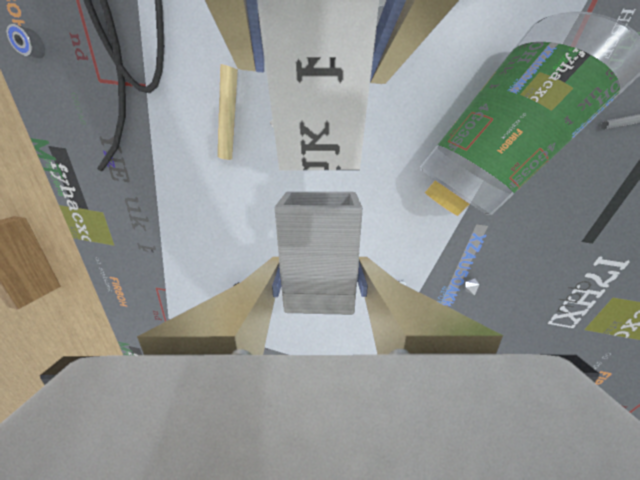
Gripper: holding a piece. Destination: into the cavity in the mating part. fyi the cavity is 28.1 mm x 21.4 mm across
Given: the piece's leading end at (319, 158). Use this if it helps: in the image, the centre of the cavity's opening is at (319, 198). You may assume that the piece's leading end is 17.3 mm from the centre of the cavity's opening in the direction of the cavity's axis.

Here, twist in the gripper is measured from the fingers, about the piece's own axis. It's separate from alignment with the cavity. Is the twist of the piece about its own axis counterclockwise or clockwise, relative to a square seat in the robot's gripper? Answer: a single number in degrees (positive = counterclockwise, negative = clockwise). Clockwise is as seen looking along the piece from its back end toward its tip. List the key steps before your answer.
Across its tip, its midline runs from (283, 158) to (356, 158)
Square in the fingers, that would run from (282, 160) to (355, 156)
So it's rolled about 8° clockwise
Answer: -8

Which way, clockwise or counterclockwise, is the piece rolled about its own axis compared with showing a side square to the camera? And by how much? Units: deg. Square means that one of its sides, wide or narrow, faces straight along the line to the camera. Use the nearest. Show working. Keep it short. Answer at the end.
Across its tip, its midline runs from (283, 158) to (356, 158)
Square to the camera, that would run from (283, 159) to (356, 158)
So it's rolled about 1° clockwise
Answer: clockwise, 1°

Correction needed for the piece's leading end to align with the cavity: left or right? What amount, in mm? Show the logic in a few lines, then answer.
Tip at (319, 158), cavity at (319, 198)
Gap along the axis ≈ 17.3 mm
Pushed straight in, it lands at (320, 205)
Its miss has a component of 0.4 px right
Scale that way ≈ 2.41 px/mm
Offset = 0.4 / 2.41 = 0.2 mm
Answer: left, 0.2 mm

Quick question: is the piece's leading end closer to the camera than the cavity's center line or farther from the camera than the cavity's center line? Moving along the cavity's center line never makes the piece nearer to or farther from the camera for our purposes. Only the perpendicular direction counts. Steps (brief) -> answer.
Tip at (319, 158), cavity at (319, 198)
Gap along the axis ≈ 17.3 mm
Pushed straight in, it lands at (320, 205)
Its miss has a component of 6.7 px closer to the camera
Scale that way ≈ 0.64 px/mm
Offset = 6.7 / 0.64 = 10.5 mm
Answer: closer

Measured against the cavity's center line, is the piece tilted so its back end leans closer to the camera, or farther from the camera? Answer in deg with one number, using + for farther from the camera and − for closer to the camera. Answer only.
-16

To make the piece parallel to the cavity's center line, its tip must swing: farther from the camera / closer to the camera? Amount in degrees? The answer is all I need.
closer, 16°
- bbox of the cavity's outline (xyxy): [283, 192, 354, 205]
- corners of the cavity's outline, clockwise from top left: (291, 192), (350, 193), (354, 205), (283, 205)
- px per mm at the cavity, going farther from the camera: 0.6
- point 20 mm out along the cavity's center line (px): (319, 149)
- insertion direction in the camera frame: [0.00, 0.91, 0.42]
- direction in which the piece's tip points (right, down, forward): [0.01, 0.75, 0.66]
